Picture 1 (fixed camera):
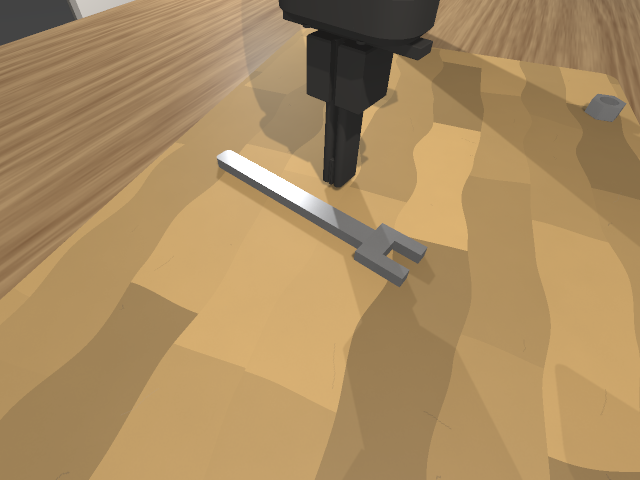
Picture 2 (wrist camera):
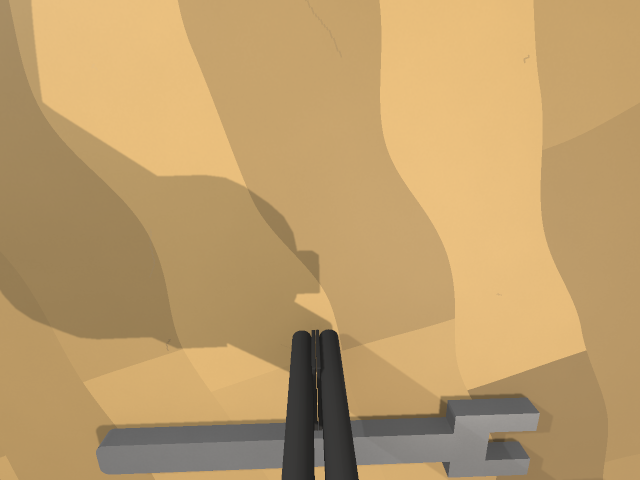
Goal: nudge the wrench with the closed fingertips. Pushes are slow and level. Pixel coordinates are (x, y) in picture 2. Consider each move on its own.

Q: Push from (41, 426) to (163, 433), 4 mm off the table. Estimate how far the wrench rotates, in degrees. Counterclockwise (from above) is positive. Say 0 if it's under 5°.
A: 0

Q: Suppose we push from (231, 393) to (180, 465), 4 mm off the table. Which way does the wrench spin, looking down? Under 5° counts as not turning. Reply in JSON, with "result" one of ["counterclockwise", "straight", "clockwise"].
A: {"result": "counterclockwise"}
